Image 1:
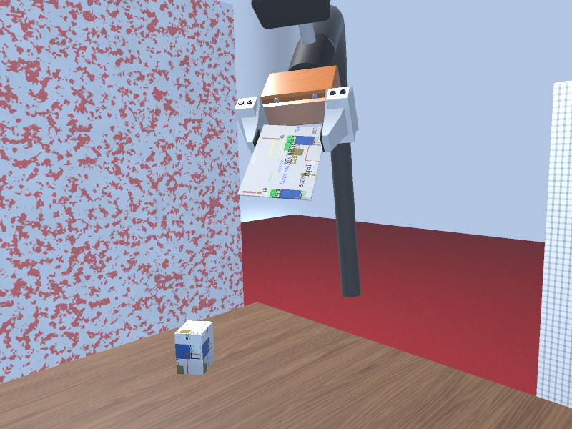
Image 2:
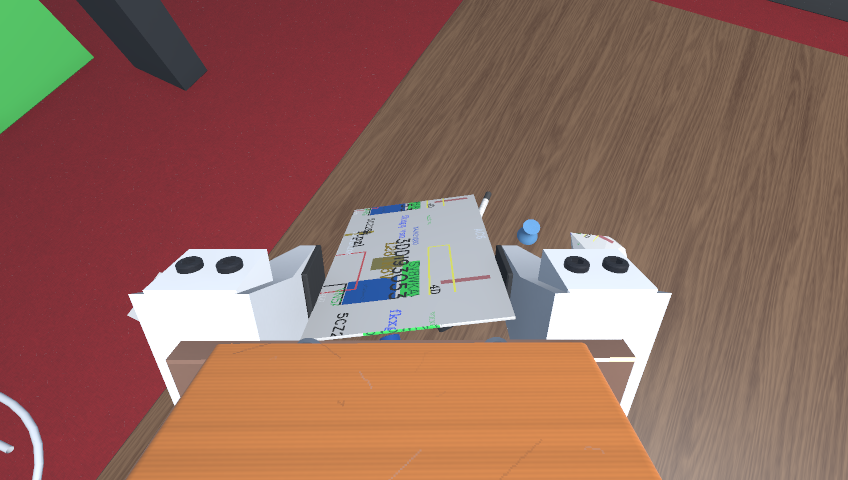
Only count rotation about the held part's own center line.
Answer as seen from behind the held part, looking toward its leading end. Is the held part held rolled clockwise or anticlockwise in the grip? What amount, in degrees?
8 degrees anticlockwise
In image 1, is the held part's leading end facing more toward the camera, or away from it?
toward
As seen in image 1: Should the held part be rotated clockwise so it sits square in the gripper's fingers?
no
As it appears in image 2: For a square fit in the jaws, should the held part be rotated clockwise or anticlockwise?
clockwise
